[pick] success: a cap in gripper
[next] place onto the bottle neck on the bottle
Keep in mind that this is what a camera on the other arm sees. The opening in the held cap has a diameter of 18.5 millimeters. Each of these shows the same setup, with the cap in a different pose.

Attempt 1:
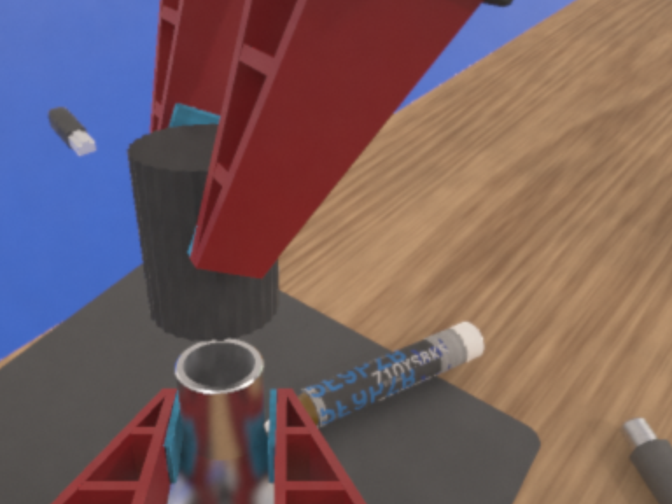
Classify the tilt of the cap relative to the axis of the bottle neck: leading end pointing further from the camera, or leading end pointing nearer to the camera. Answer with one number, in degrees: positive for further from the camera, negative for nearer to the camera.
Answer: 0

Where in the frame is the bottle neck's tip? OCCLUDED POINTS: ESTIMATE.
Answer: (219, 363)

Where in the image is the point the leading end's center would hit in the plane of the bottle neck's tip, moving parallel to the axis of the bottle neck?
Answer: (219, 363)

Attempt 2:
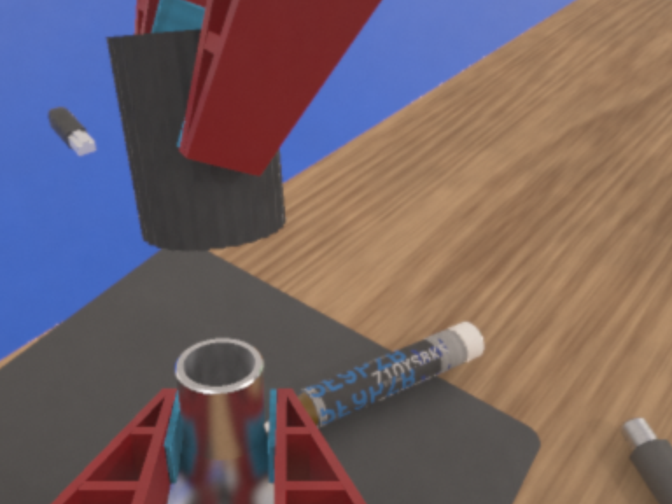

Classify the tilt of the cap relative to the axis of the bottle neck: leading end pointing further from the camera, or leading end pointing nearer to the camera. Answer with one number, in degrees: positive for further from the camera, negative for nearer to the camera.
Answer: -9

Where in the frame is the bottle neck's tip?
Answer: (219, 363)

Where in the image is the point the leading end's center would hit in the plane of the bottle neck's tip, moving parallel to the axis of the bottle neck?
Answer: (224, 374)

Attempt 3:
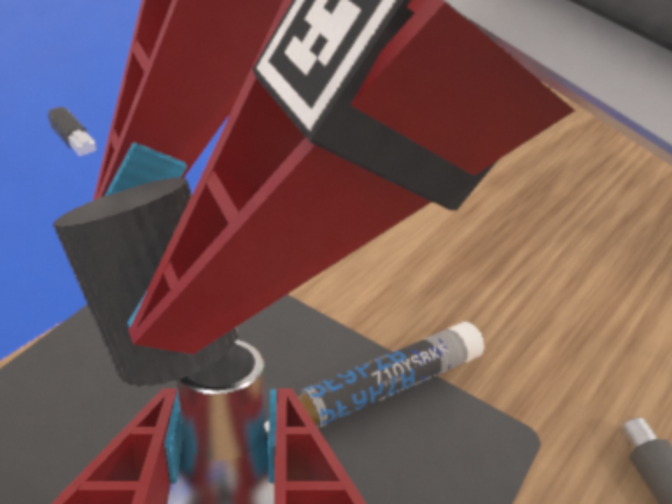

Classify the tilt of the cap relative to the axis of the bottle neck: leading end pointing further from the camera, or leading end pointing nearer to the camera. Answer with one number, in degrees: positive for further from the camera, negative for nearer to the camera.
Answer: -12

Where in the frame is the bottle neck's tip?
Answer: (219, 363)

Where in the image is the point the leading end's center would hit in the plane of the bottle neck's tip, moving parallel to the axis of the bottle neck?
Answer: (181, 370)

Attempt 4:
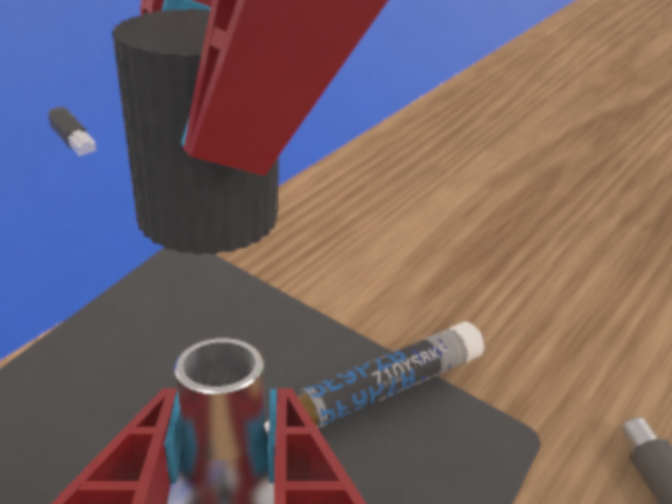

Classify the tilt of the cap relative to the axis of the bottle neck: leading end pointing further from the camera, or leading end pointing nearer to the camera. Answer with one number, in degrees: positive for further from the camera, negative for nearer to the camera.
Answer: +6

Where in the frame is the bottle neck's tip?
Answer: (219, 363)

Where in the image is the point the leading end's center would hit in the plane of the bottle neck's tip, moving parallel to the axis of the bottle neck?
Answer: (219, 362)

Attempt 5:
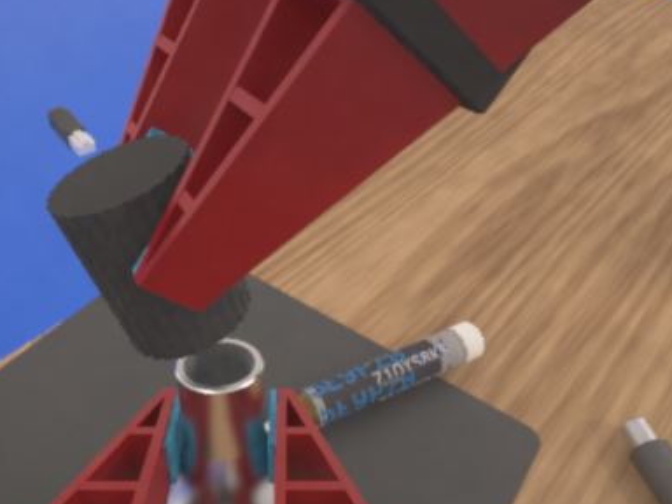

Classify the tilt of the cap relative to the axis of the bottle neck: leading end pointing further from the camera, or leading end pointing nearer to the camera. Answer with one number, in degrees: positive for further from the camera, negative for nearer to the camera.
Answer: +4

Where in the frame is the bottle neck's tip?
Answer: (219, 363)

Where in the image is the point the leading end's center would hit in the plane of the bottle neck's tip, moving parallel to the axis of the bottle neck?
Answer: (196, 365)

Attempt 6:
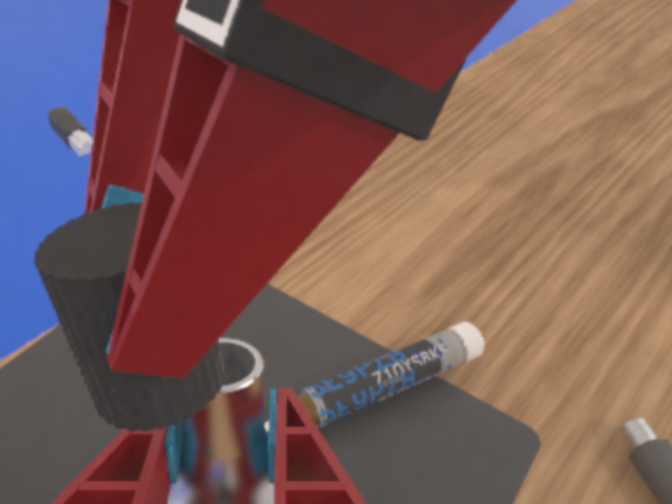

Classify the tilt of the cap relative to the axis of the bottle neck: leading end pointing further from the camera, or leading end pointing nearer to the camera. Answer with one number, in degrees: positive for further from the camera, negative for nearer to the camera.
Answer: +1

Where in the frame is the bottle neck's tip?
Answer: (219, 363)

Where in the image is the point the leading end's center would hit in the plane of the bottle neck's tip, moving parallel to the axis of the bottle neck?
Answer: (162, 396)

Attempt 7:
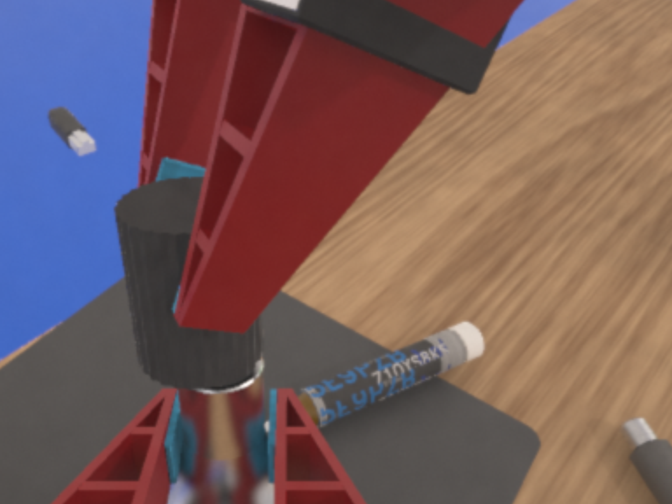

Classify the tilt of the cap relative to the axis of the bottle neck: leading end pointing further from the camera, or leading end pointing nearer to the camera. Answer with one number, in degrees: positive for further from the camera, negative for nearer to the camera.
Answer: 0

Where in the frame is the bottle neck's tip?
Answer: (219, 363)

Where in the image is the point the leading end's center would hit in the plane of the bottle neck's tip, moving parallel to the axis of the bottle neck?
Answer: (202, 368)

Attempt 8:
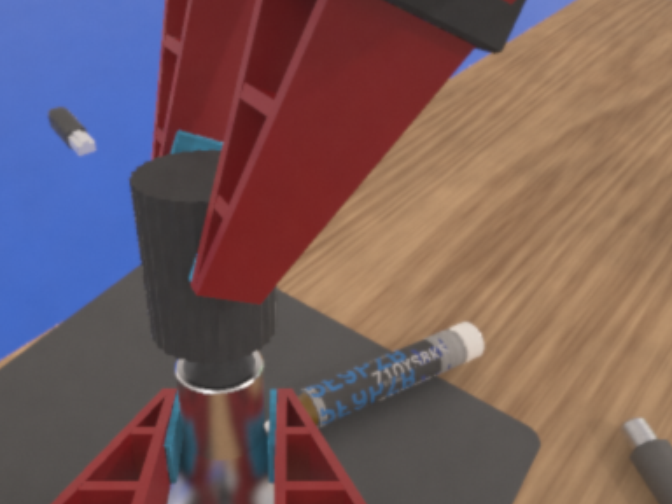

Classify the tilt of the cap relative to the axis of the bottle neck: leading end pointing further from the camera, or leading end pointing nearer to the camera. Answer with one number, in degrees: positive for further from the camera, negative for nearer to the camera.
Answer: 0

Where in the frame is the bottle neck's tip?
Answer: (219, 363)

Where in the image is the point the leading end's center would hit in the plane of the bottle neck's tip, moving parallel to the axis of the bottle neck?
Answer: (217, 362)
